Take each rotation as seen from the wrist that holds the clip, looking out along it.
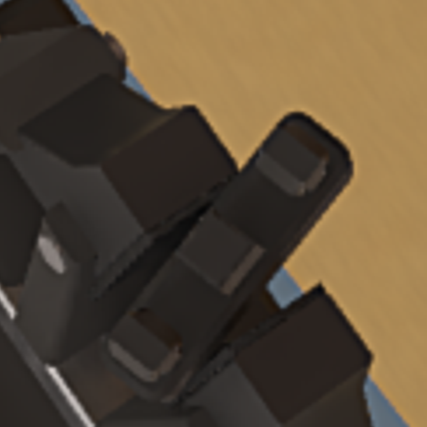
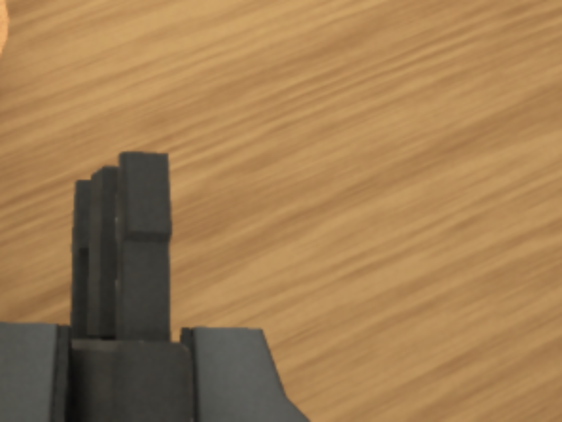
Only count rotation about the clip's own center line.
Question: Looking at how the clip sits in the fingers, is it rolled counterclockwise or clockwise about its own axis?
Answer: clockwise
